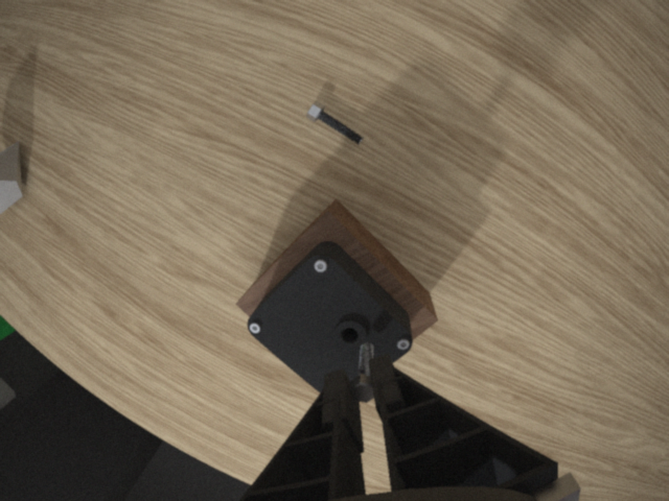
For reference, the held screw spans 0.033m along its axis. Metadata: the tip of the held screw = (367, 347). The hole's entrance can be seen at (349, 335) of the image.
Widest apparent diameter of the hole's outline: 17 px
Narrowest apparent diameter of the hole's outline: 14 px
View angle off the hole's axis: 31 degrees
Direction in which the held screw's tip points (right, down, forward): [0.12, -0.30, 0.95]
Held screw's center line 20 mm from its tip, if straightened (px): (365, 373)
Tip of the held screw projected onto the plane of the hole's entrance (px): (367, 344)
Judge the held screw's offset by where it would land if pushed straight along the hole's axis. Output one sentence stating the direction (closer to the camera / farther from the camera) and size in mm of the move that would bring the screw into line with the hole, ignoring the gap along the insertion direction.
Move it 3.6 mm closer to the camera.
